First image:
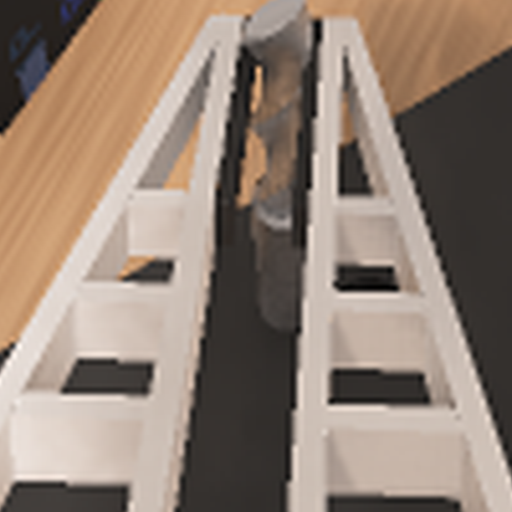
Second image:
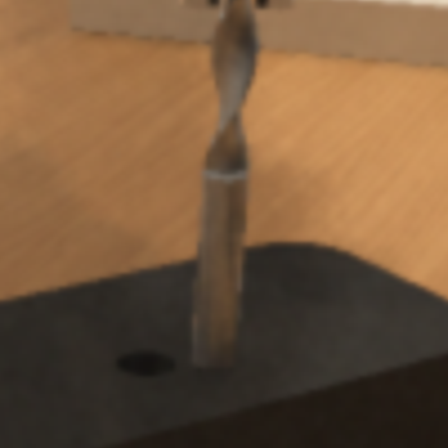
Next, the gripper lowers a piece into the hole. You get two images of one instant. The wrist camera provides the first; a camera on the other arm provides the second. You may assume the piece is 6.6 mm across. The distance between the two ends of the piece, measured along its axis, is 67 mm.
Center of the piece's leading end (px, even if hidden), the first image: (287, 304)
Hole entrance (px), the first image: (369, 312)
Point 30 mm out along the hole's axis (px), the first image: (375, 204)
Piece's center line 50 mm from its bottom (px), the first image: (278, 106)
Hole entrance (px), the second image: (146, 363)
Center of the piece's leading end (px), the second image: (212, 365)
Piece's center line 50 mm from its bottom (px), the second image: (236, 22)
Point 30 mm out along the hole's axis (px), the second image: (154, 168)
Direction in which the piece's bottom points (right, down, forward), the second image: [-0.01, 0.86, 0.51]
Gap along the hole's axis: 0.3 mm
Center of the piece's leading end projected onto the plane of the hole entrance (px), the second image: (212, 367)
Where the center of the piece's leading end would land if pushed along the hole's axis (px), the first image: (287, 305)
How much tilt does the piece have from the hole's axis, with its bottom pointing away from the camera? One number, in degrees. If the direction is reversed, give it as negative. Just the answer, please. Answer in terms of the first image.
0
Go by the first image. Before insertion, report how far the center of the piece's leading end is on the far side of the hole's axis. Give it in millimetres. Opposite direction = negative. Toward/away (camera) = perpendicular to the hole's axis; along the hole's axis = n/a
+0.8
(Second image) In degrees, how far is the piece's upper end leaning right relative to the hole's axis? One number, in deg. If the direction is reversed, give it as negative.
0
